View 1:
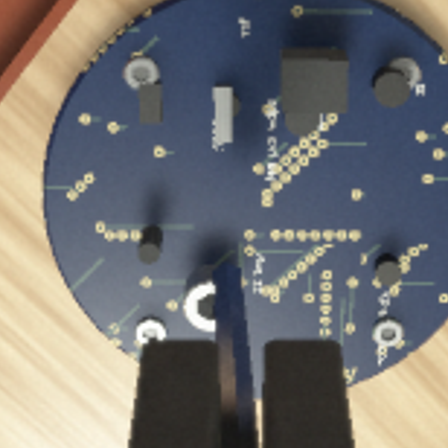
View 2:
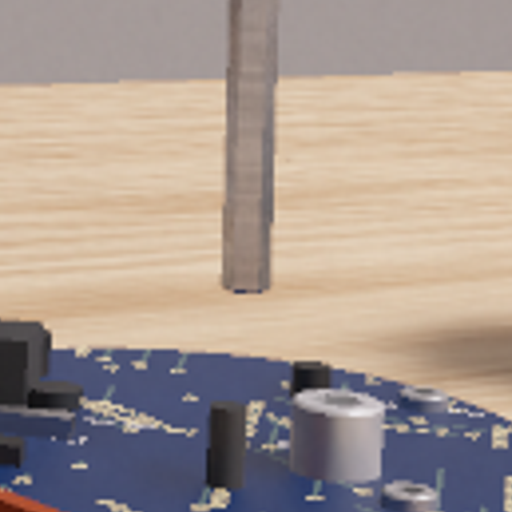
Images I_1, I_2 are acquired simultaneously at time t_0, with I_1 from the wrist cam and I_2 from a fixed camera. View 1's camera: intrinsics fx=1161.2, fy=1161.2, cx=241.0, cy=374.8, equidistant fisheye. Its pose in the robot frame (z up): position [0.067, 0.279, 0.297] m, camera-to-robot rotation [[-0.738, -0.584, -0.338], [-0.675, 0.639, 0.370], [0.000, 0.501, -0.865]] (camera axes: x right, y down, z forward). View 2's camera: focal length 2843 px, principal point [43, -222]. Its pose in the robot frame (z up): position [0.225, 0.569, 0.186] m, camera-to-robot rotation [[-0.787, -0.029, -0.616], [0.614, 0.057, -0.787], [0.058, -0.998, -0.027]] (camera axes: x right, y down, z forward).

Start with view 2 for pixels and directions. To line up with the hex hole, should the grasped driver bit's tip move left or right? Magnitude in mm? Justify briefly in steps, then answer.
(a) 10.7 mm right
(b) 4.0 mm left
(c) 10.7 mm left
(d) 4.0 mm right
Tip at [245, 290], hex hole at [338, 400]
Gap along the axis ≈ 10.4 mm
Pushed straight in, it lands at [240, 384]
Its miss has a component of 99.0 px left
Scale that way ≈ 9.24 px/mm
Offset = 99.0 / 9.24 = 10.7 mm
Answer: a
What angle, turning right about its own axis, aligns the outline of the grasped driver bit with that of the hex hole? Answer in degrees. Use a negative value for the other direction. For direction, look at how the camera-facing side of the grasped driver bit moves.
-5
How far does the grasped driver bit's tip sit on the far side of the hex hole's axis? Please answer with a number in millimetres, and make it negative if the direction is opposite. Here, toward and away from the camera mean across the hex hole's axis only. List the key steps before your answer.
View 2: tip at [245, 290], hex hole at [338, 400]
View 1: tip at [227, 276], hex hole at [211, 307]
Let g be the gap along the axis, d the offset away from view 2's camera, and s the offset to the right in view 2
s ≈ -10.7 mm
In view 2 it looks 10.9 mm out along the axis: 0.97 g + 0.23 d = 10.9
In view 1 it looks 2.4 mm across the axis (right is positive): 0.99 d + 0.12 s = 2.4
Solving: g = 10.4 mm, d = 3.7 mm
Answer: 3.7
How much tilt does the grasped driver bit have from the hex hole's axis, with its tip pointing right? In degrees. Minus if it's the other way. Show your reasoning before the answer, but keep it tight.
Tip at [245, 290]
20 mm back along its center line: [251, 107]
If it were straight, that would be at [256, 108]
The difference has a component of 5.9 px left
At about 9.16 px/mm, that's 5.9 / 9.16 = 0.6 mm
Its rear end leans asin(0.6 / 20) = 2° that way, so its tip points right
Answer: 2
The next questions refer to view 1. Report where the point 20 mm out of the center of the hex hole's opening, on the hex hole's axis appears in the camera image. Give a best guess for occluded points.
[208, 362]
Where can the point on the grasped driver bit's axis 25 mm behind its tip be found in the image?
[232, 343]
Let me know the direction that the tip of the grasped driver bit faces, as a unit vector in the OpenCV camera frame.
[-0.04, -0.47, 0.88]
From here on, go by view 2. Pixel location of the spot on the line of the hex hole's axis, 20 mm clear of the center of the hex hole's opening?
[349, 216]
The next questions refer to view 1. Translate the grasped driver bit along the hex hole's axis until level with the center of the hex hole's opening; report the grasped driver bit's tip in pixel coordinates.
[228, 251]
